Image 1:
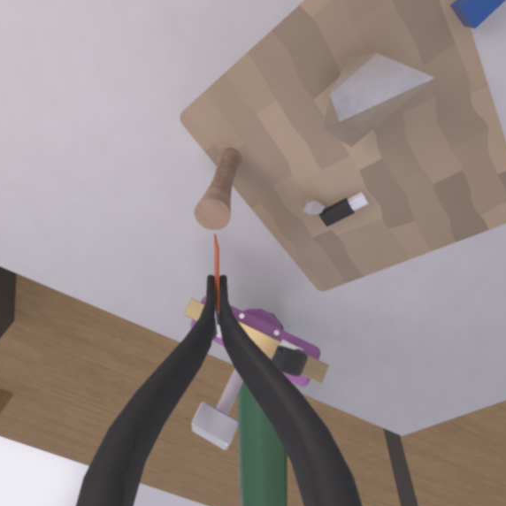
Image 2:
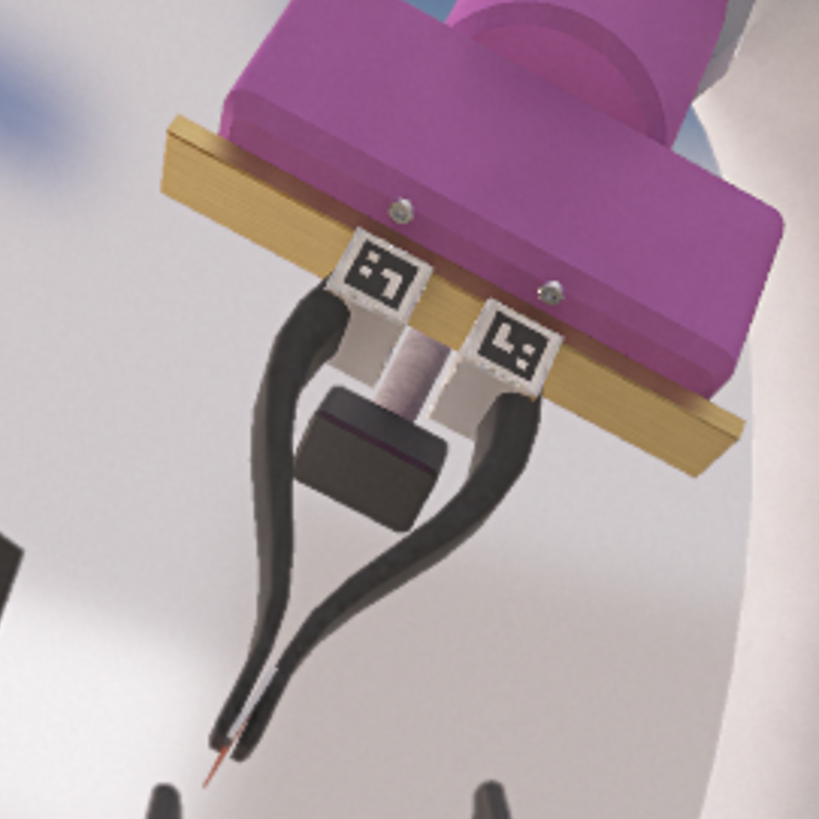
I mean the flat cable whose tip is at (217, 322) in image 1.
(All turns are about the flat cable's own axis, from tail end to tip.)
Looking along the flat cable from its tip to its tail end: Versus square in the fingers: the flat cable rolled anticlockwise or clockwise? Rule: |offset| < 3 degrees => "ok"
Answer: clockwise
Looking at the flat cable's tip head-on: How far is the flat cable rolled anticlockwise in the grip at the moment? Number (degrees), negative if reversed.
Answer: -5
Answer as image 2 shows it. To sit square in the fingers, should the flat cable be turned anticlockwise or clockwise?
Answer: anticlockwise
